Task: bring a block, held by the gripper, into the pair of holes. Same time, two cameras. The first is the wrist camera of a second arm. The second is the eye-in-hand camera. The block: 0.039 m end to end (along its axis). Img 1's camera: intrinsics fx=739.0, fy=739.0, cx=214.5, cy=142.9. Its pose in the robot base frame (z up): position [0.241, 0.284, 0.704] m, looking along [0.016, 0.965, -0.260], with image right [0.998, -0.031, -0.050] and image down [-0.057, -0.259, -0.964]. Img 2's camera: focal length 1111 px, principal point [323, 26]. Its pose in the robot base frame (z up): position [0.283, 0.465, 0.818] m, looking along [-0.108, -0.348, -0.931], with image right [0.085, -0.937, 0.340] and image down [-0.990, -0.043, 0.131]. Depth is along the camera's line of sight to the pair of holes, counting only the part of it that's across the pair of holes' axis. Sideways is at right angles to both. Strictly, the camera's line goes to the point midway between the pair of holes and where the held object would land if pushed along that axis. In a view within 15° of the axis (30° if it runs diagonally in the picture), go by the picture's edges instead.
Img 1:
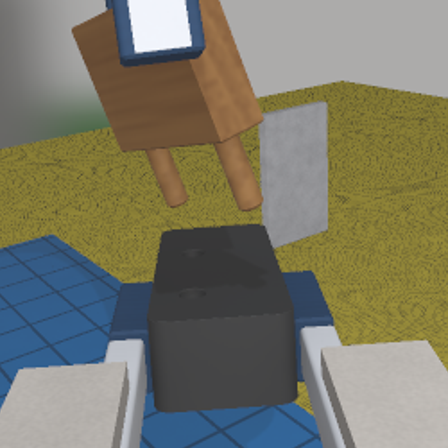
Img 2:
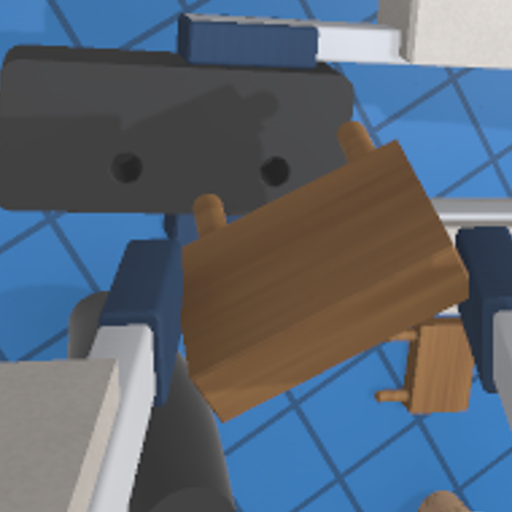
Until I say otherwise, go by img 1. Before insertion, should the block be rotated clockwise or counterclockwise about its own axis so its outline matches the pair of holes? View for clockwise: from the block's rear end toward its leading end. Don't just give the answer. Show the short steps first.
Across its leading end, its midline runs from [203, 211] to [221, 200]
Matched to the pair of holes, that would run from [201, 209] to [224, 201]
So it's rolled about 33° counterclockwise
Final answer: clockwise
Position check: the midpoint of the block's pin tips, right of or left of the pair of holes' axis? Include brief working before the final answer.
Leading end at [212, 205], pair of holes at [192, 271]
Gap along the axis ≈ 15.3 mm
Pushed straight in, it lands at [218, 286]
Its miss has a component of 24.5 px right
Scale that way ≈ 5.22 px/mm
Offset = 24.5 / 5.22 = 4.7 mm
Final answer: right
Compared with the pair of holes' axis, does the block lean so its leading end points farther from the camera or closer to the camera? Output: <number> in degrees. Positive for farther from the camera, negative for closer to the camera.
2
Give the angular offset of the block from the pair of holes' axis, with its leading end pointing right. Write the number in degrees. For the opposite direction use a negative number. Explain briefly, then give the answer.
Leading end at [212, 205]
20 mm back along its center line: [172, 103]
If it were straight, that would be at [205, 96]
The difference has a component of 33.5 px left
At about 5.63 px/mm, that's 33.5 / 5.63 = 6.0 mm
Its rear end leans asin(6.0 / 20) = 17° that way, so its leading end points right
Final answer: 17
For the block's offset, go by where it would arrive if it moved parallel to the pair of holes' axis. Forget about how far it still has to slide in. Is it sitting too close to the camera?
Yes
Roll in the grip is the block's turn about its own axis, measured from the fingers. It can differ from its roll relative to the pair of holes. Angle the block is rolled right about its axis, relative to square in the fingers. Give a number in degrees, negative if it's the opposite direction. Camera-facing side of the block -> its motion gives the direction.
23
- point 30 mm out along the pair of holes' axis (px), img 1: [181, 121]
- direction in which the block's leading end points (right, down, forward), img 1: [0.36, 0.92, 0.17]
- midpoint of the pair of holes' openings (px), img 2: [201, 170]
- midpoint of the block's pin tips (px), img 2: [278, 167]
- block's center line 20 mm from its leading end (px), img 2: [305, 244]
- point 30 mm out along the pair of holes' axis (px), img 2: [227, 225]
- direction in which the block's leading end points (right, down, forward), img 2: [-0.22, -0.43, 0.88]
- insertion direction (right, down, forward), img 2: [-0.23, -0.14, 0.96]
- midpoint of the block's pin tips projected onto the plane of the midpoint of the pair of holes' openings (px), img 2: [261, 144]
